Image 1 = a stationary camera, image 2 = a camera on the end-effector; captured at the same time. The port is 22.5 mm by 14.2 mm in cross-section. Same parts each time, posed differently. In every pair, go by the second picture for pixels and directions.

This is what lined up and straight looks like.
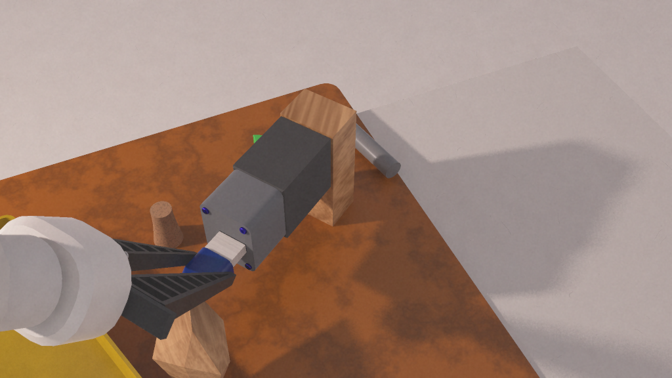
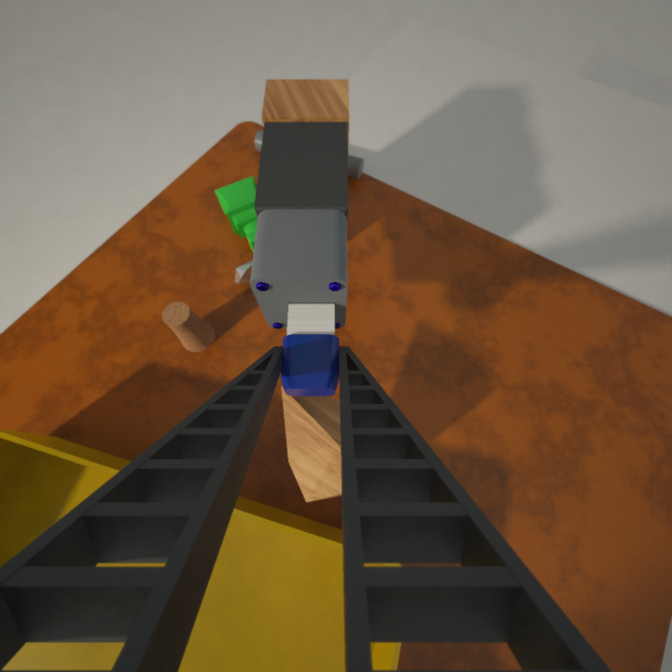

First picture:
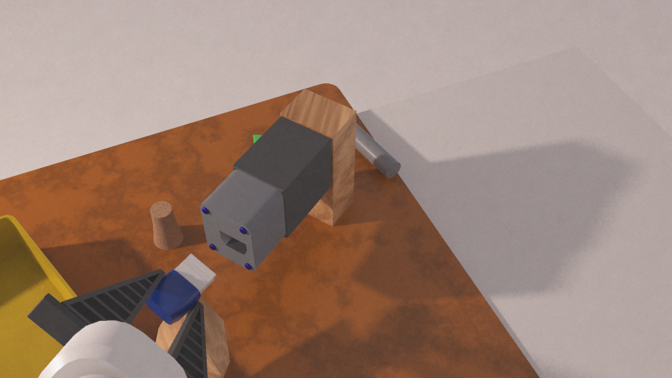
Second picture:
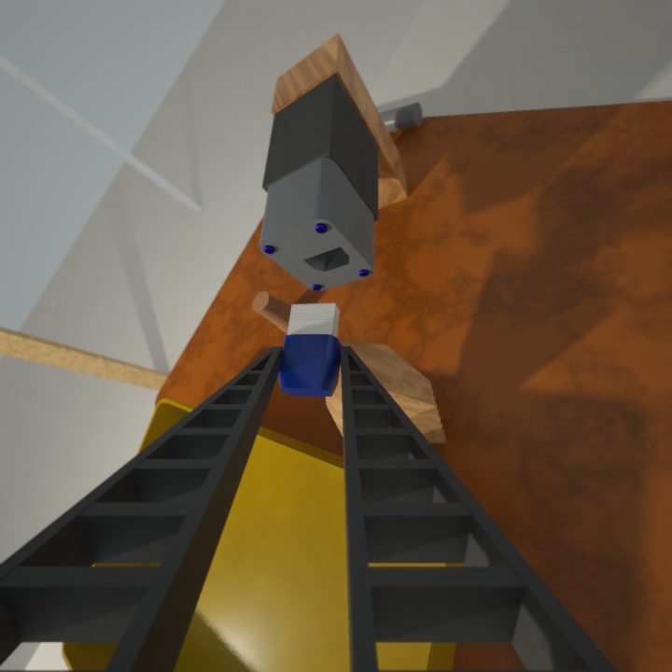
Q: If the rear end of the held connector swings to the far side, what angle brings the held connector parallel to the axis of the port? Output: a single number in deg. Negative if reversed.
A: 0

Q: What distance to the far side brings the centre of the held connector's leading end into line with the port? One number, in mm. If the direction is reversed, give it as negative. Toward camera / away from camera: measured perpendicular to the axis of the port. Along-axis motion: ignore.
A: -3.5

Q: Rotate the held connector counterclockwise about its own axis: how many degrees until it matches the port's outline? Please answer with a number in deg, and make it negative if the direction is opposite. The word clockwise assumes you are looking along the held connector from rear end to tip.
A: 18

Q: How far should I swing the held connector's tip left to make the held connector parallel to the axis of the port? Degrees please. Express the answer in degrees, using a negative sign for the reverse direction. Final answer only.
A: 3
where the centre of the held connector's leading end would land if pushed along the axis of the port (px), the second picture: (320, 264)
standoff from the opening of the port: 26.9 mm
